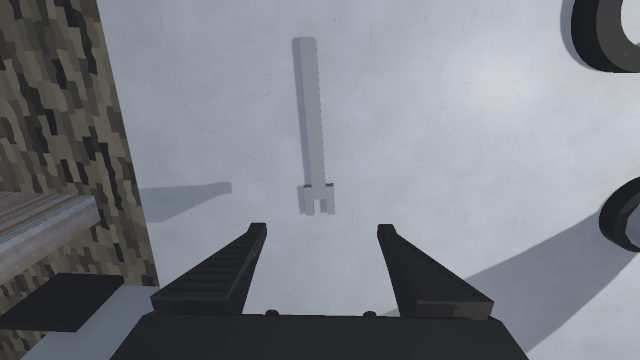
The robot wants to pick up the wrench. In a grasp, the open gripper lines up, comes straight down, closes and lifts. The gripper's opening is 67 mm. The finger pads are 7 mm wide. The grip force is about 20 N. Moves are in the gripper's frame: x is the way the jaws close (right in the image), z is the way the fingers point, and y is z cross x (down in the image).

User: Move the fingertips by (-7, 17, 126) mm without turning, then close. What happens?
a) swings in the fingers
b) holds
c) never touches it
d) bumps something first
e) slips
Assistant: b
